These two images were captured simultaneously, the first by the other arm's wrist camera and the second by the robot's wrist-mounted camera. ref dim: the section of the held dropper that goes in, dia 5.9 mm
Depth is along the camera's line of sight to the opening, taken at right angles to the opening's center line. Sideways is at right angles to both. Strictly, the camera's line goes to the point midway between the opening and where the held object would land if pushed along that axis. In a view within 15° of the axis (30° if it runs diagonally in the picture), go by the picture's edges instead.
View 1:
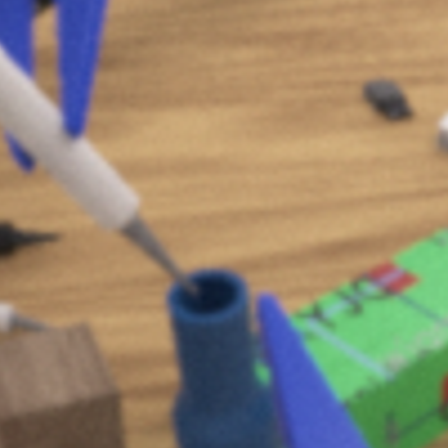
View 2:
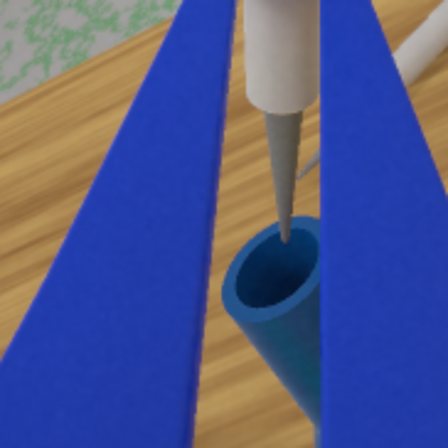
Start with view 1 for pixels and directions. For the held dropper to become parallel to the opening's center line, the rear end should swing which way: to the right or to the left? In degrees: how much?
28° right

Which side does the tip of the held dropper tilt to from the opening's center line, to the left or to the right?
Right

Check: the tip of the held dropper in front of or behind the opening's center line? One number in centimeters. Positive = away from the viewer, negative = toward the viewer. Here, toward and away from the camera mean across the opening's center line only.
-0.2

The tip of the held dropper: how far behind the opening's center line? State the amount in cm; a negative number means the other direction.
-0.2

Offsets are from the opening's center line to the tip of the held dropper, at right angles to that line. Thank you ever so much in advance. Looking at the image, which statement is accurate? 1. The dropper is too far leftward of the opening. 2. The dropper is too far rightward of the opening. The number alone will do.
1

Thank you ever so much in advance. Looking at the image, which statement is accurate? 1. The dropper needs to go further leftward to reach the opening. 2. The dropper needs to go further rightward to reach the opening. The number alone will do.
2

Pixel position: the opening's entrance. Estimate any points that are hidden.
[207, 294]

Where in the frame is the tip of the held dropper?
[194, 292]

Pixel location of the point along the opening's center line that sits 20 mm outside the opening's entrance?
[197, 222]

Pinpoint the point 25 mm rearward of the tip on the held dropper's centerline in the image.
[125, 219]

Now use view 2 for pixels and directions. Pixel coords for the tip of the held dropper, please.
[285, 239]

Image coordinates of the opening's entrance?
[276, 267]

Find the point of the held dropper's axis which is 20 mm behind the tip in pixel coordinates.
[283, 130]

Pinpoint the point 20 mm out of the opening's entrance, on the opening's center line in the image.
[206, 170]

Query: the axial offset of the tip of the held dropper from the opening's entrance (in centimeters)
0.3

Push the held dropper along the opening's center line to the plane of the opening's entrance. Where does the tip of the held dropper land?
[294, 251]

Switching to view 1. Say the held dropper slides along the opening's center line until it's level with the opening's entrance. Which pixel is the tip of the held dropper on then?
[195, 301]
